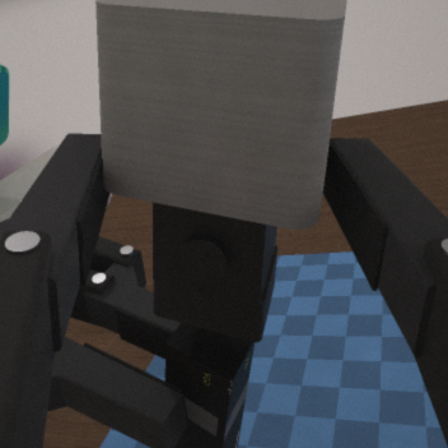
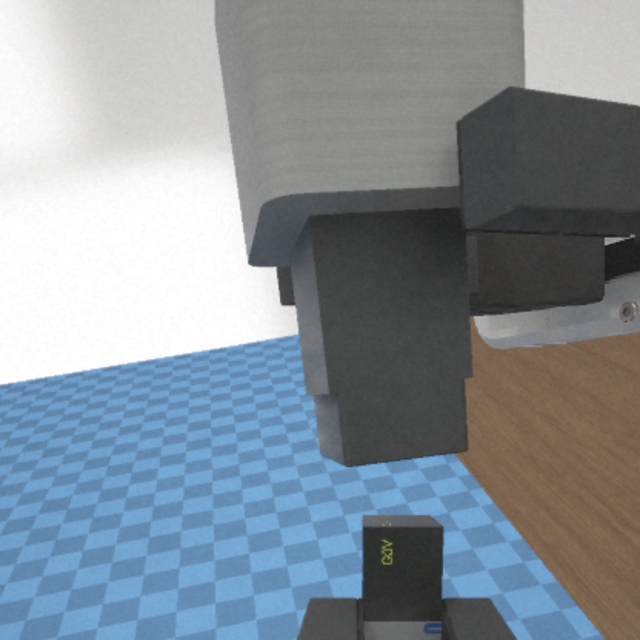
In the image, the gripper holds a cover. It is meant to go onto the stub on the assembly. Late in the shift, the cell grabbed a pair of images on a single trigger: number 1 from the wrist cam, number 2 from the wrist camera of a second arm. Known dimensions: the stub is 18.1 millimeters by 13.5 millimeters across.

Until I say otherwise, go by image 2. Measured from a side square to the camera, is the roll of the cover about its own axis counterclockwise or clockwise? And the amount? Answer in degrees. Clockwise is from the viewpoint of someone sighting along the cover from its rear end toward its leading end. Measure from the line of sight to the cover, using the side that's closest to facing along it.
15 degrees counterclockwise

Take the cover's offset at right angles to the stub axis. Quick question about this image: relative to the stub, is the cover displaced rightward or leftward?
It's displaced leftward.

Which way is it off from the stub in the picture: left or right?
Left

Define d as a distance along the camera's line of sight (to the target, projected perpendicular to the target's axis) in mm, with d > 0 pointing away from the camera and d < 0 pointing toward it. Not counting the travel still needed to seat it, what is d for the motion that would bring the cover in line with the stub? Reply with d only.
1.0

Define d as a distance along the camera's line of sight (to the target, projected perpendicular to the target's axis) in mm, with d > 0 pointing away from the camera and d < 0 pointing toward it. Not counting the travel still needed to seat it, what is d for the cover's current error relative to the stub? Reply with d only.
-1.0

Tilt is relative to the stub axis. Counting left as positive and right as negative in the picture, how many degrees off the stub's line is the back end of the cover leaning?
6°

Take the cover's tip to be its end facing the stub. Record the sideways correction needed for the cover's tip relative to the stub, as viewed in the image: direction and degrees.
Left, 6°

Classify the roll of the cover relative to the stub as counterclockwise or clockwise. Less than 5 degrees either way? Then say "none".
Counterclockwise

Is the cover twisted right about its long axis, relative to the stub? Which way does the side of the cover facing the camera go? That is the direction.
Yes

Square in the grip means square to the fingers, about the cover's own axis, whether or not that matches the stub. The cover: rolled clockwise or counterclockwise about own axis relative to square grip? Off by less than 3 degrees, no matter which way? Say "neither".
Clockwise

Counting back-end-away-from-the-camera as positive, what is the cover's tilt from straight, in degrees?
-6 degrees

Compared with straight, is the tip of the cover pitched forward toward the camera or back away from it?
The tip is pitched back away from the camera.
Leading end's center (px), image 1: (216, 298)
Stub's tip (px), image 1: (211, 340)
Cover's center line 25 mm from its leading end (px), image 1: (220, 208)
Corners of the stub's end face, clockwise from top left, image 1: (193, 305), (255, 338), (232, 381), (166, 343)
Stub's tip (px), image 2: (399, 520)
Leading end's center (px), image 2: (388, 453)
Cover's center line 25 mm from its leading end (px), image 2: (374, 302)
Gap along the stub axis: 12.1 mm
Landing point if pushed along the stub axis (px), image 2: (387, 521)
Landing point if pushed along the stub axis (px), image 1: (212, 332)
